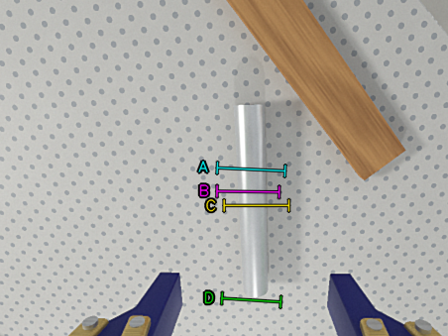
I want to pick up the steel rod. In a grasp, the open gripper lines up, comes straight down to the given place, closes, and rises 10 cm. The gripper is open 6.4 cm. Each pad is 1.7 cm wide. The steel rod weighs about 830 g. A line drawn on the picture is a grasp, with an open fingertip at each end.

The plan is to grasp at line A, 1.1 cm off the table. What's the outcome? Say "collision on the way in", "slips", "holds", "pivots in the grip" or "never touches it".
pivots in the grip
